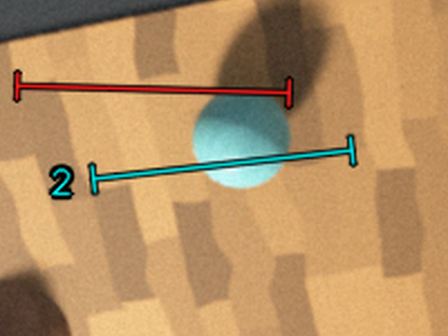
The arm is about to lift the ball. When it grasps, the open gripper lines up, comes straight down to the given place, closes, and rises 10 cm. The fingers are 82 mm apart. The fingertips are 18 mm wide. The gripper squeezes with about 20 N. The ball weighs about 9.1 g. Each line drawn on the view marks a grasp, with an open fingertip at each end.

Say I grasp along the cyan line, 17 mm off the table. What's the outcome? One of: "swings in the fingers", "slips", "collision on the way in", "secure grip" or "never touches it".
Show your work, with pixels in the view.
Open fingertips: (93, 178) and (351, 150)
Way in: clear.
The fingers overlap it by 14 mm from their tips.
Width at the pads: 29 mm
Once gripped, the pads press on it about 10° from head-on.
Weight: about 9.1 g
Center of mass: (241, 138), 7 mm horizontally from the middle of where it's gripped
The pads can hold that.
Answer: secure grip
